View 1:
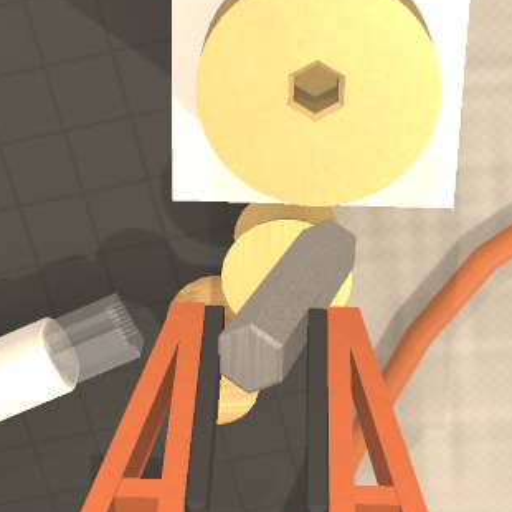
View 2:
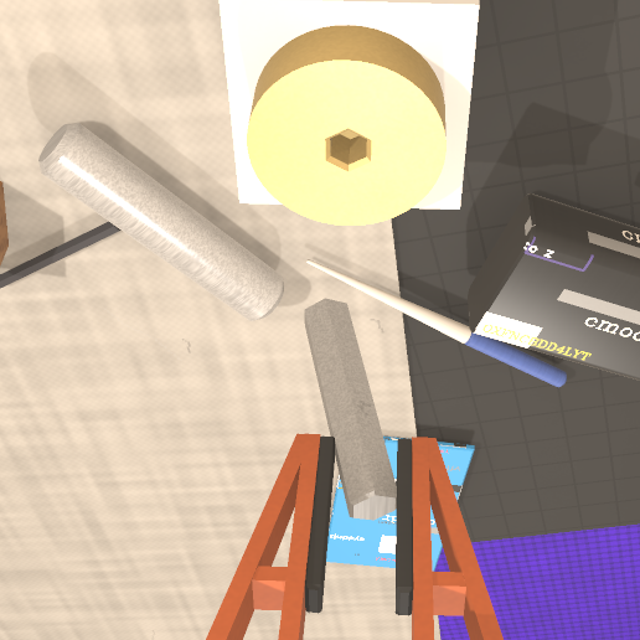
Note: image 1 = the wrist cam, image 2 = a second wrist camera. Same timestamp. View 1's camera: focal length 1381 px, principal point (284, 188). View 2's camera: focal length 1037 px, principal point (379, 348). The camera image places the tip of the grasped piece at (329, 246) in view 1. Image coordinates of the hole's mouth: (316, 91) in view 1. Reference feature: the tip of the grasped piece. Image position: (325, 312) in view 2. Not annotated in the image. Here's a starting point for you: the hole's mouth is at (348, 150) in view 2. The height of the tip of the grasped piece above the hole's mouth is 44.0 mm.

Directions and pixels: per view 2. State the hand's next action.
Swing the grasped piece's tail end 14° left and 4° toward the camera, pivoting on its leading end. Move the grasped piece 1.6 mm right and 3.7 mm away from the camera. Then push it straight in.
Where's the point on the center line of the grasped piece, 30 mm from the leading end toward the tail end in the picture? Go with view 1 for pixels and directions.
(255, 351)
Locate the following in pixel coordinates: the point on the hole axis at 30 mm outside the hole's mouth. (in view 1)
(318, 169)
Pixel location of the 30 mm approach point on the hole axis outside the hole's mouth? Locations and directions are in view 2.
(339, 266)
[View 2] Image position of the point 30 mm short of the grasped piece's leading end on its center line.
(370, 492)
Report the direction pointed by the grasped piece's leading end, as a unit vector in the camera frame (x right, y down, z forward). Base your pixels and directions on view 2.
[-0.22, -0.77, 0.60]
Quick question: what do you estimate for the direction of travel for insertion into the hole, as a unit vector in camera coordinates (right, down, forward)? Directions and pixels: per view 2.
[0.02, -0.72, 0.69]
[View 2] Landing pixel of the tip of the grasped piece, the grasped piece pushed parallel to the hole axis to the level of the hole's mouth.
(340, 131)
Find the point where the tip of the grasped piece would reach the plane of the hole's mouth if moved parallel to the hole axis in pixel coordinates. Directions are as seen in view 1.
(324, 116)
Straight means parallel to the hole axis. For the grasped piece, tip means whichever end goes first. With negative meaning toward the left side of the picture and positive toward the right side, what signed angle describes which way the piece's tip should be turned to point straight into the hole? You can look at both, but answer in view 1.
-14°
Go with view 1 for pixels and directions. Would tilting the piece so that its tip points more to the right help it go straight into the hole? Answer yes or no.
no
